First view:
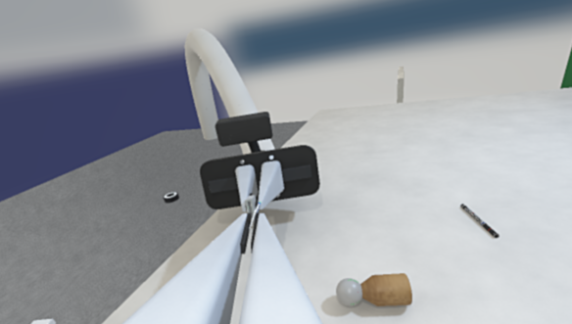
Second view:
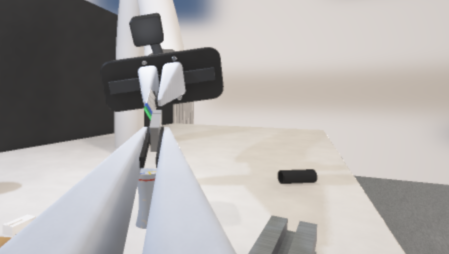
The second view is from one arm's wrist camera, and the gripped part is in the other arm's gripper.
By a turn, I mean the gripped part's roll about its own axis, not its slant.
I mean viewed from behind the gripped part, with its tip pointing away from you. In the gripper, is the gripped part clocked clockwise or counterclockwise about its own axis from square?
clockwise

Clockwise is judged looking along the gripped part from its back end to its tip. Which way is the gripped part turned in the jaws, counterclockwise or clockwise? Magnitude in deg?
clockwise, 19°

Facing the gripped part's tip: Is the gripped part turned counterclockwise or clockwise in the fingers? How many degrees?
counterclockwise, 19°

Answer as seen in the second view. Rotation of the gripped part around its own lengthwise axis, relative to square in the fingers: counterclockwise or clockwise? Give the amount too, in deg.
counterclockwise, 19°
